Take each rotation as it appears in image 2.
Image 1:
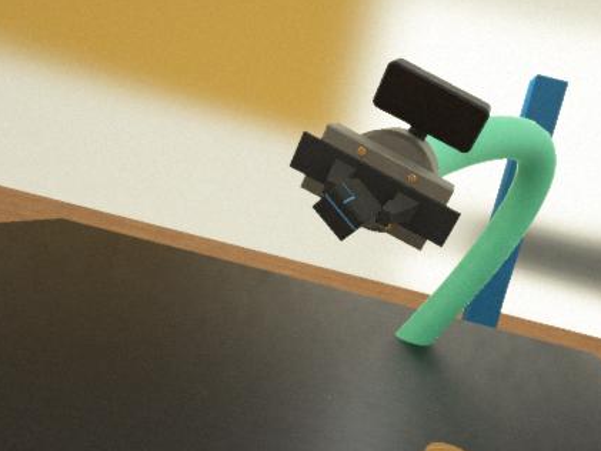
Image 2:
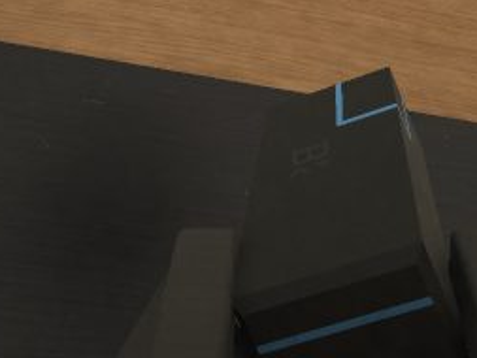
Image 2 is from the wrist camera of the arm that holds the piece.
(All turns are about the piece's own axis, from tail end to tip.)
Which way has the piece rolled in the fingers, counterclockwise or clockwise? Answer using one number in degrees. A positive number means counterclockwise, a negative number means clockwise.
+22
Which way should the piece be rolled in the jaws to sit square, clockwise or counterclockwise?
clockwise
